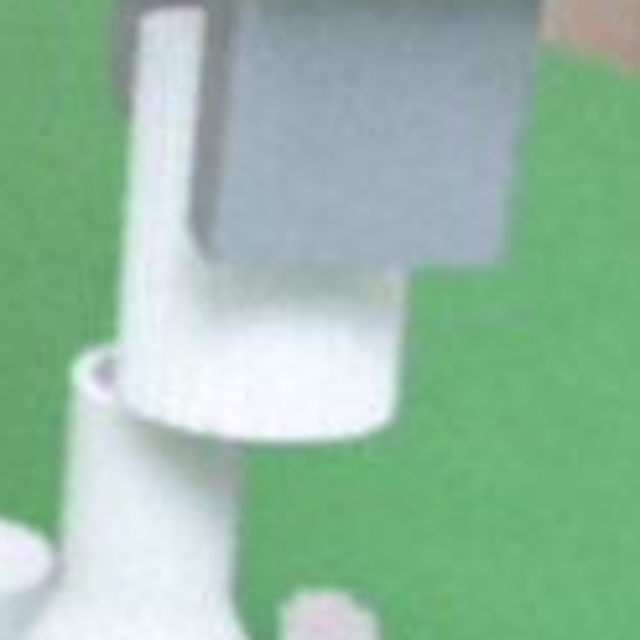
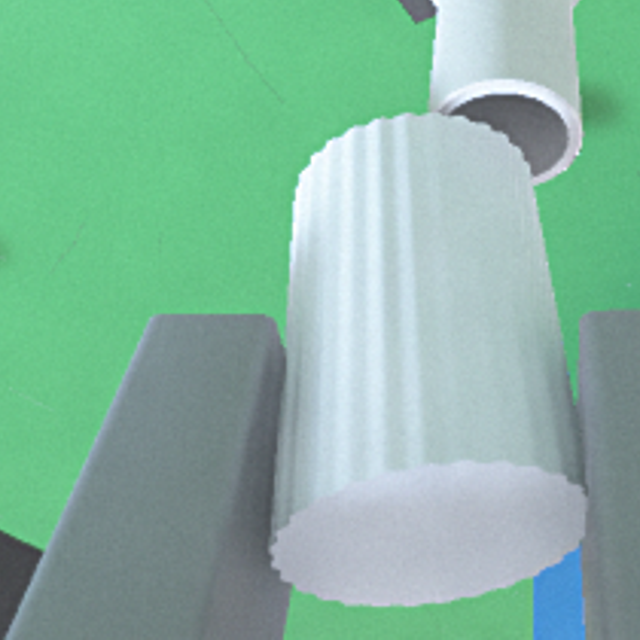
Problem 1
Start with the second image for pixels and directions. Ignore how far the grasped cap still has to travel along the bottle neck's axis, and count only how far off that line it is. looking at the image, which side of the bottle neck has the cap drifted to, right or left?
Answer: left
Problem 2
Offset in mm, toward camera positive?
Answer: -6 mm
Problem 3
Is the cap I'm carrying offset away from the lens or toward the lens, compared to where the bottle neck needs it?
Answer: It's offset away from the lens.
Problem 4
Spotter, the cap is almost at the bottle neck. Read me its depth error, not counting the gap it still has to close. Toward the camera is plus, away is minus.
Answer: -6 mm
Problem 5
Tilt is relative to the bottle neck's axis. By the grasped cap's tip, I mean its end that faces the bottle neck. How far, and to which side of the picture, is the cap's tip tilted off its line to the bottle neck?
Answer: 8° to the left
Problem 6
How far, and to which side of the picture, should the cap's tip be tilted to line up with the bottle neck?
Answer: 8° to the right
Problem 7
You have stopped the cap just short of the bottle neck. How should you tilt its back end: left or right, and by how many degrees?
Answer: Left, 8°
